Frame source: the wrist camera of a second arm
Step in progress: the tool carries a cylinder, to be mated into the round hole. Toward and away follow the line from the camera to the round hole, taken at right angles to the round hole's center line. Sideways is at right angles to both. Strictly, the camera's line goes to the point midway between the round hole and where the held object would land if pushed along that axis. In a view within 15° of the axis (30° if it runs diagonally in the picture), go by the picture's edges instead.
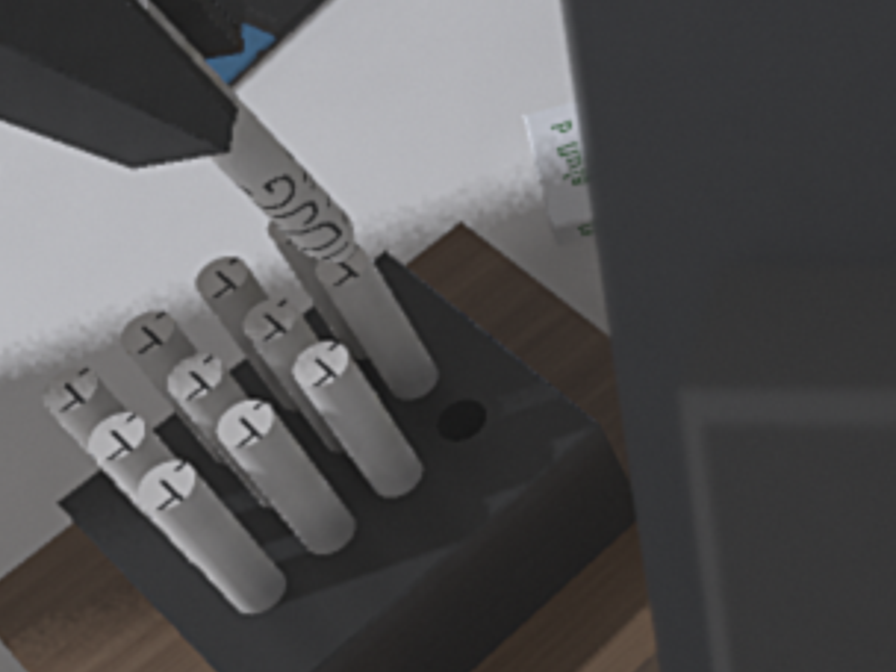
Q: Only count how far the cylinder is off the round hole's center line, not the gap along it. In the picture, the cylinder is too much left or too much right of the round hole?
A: Too much left

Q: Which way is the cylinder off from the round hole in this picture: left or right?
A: left

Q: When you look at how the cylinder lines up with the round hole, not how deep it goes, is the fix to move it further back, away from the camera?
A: No

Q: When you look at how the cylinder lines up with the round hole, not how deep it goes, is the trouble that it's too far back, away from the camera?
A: Yes

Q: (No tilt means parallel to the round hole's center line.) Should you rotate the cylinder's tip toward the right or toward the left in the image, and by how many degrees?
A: Toward the left, 7.5°

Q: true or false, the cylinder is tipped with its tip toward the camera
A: false
